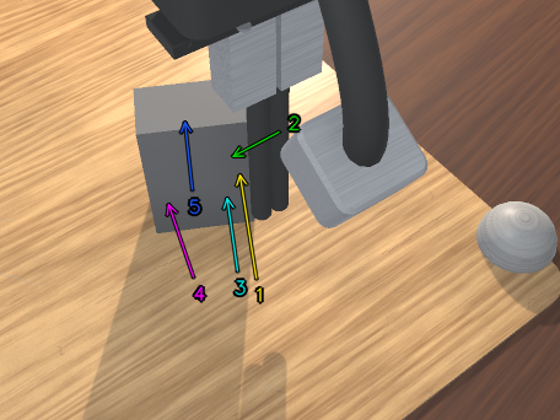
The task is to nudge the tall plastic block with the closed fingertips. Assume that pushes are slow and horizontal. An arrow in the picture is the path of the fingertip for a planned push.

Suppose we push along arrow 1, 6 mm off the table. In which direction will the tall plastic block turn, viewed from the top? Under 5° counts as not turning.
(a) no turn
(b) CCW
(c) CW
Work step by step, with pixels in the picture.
The push goes from [256, 278] to [240, 175].
In the picture, it goes mostly up.
The center of mass is at [197, 158]. Projected to the push's height, it's at [202, 198].
The push's line passes right of the center of mass.
Pushing up, right of the center of mass, turns it counterclockwise.
Answer: b
